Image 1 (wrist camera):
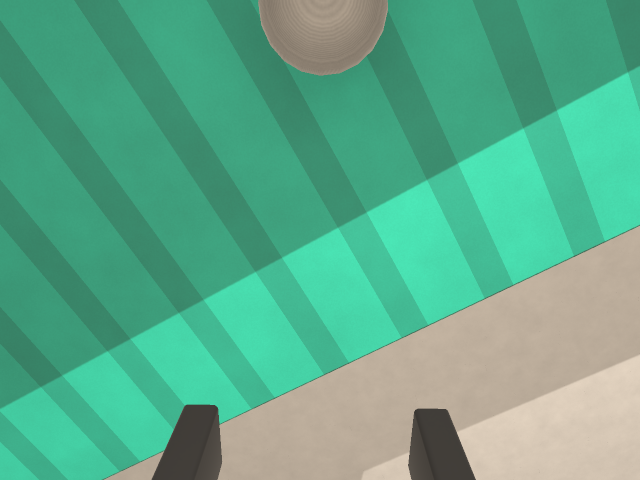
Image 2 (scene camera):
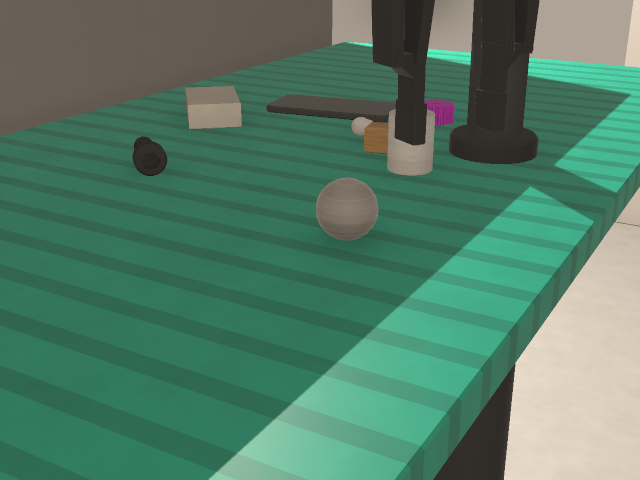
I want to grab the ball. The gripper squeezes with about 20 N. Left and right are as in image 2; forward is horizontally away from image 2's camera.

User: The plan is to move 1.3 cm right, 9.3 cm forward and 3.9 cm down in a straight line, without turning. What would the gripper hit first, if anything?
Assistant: Nothing
